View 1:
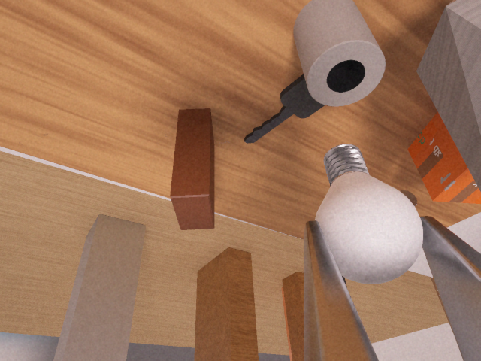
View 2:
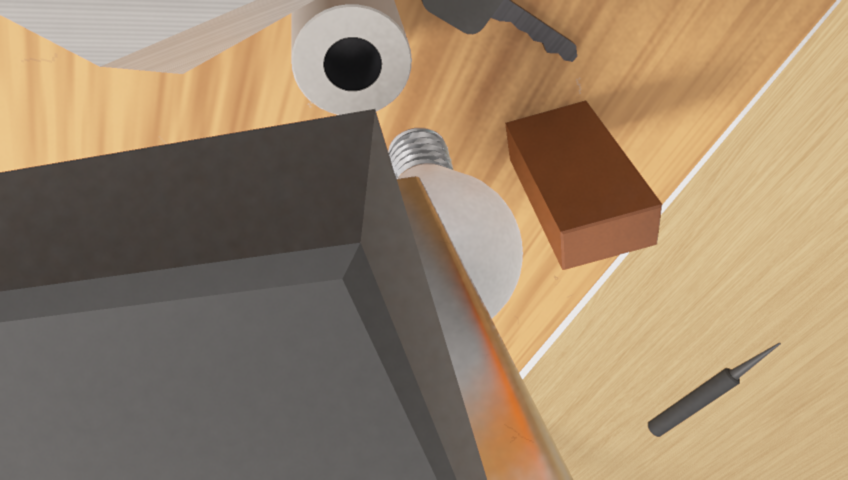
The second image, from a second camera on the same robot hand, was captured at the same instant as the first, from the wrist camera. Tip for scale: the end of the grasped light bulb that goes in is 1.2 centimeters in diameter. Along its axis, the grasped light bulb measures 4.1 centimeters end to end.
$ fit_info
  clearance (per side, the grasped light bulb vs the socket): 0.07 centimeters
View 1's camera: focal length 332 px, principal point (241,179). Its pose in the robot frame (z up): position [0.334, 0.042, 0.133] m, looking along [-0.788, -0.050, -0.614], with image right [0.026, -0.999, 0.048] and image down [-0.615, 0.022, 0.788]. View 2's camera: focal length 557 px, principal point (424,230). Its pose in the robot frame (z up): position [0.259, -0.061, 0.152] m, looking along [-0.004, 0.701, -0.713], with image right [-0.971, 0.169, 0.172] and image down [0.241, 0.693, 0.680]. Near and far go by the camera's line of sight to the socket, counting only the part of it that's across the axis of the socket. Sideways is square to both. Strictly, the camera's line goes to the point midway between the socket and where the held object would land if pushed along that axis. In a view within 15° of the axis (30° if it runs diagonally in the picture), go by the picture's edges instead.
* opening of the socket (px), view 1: (345,76)
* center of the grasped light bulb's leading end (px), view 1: (341,156)
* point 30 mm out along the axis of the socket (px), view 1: (370,137)
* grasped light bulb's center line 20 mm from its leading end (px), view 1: (358,207)
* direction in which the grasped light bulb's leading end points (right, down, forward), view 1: [-0.04, -0.76, 0.65]
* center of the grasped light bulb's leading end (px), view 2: (417,151)
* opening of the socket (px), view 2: (352,65)
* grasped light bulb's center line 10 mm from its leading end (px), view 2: (424,183)
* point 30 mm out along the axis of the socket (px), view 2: (365,140)
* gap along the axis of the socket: 0.029 m
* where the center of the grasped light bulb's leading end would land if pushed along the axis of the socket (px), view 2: (396,78)
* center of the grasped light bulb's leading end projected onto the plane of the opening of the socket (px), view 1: (323,97)
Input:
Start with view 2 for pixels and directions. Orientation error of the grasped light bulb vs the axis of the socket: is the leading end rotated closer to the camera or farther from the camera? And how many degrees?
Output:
1° closer
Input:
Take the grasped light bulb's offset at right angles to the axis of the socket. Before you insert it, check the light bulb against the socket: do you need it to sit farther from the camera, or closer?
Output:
Closer
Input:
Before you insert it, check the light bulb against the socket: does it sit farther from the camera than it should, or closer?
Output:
Farther
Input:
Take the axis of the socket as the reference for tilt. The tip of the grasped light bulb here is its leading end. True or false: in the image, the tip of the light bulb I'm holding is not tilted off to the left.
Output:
True
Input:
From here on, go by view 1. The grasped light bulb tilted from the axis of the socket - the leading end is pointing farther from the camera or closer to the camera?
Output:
farther
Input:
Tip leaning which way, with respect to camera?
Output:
Away from the camera.
